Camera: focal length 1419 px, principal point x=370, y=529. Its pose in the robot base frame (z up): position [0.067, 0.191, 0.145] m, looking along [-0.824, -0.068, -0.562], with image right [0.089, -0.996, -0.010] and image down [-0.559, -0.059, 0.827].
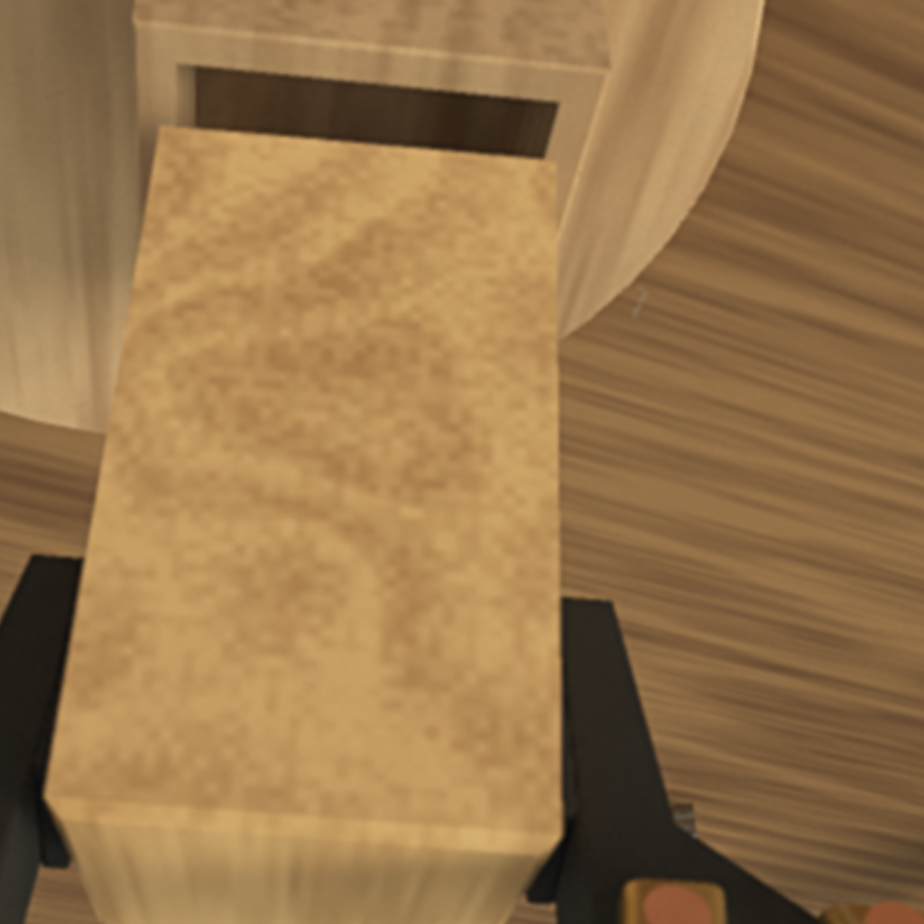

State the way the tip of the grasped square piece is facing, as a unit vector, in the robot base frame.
[0.10, -0.04, -0.99]

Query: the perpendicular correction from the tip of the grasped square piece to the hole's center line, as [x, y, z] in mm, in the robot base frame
[0.1, 0.0, 0.0]

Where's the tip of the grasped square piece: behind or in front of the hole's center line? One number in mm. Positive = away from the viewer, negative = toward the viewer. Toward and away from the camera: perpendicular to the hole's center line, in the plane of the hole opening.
0.1

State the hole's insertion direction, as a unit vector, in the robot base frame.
[0.00, 0.00, -1.00]

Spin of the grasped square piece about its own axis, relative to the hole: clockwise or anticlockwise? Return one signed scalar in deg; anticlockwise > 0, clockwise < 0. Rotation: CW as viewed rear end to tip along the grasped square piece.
3

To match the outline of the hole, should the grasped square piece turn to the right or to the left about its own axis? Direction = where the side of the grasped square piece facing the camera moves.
Right

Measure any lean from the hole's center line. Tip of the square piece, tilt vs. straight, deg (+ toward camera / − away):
6°

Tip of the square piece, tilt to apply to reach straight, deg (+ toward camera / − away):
-6°

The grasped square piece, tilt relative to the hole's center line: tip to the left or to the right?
Right

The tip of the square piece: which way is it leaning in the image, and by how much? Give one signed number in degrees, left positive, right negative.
-3°

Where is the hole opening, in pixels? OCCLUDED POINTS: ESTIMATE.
x=350, y=224

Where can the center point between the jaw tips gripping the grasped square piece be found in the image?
x=319, y=626

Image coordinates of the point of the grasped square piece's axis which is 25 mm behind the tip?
x=332, y=470

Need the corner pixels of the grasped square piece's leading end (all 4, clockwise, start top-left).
x=176, y=126, x=540, y=159, x=490, y=369, x=192, y=343

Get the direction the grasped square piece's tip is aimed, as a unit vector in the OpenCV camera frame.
[0.06, -0.88, 0.48]

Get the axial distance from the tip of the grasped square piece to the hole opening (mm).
5.1

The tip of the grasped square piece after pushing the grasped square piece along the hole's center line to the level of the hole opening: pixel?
x=350, y=225
